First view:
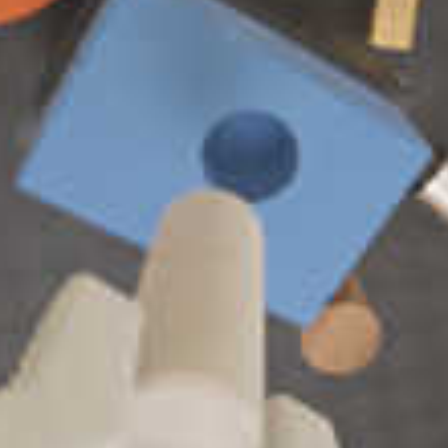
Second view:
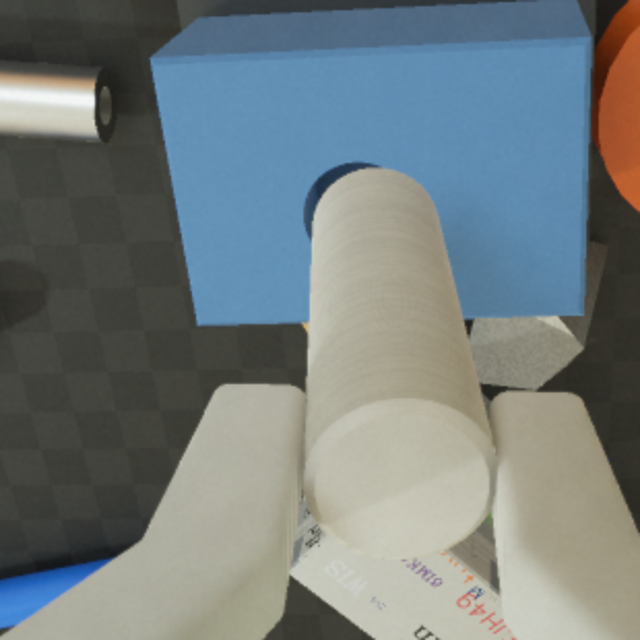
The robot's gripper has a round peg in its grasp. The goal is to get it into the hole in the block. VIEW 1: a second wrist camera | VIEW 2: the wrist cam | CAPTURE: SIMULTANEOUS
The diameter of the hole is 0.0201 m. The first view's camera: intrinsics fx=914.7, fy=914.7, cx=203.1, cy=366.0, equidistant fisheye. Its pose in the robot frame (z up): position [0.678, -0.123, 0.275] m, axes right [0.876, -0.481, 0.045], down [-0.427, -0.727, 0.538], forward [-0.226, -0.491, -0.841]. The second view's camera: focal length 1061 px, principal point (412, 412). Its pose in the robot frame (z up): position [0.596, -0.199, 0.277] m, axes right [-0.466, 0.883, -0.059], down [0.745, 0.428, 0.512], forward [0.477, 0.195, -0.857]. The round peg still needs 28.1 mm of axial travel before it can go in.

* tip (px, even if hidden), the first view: (209, 237)
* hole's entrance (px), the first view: (250, 157)
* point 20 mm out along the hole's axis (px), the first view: (260, 194)
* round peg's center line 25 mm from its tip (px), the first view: (200, 295)
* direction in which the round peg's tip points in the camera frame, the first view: [0.06, -0.47, 0.88]
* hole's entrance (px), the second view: (360, 218)
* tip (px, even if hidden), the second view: (375, 226)
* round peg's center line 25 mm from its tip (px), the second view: (383, 298)
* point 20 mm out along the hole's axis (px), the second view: (347, 263)
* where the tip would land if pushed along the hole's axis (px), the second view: (390, 166)
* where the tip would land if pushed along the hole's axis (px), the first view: (202, 180)
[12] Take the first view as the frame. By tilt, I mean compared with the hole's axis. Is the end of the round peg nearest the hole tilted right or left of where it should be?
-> right
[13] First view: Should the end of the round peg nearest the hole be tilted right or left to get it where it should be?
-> left
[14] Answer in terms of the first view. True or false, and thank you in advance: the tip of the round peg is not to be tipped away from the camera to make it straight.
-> True
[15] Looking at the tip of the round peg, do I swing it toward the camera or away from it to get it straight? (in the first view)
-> Toward
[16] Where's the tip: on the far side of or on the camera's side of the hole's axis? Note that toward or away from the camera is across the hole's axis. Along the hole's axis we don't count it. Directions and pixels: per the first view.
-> far side
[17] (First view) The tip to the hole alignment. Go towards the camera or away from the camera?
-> towards
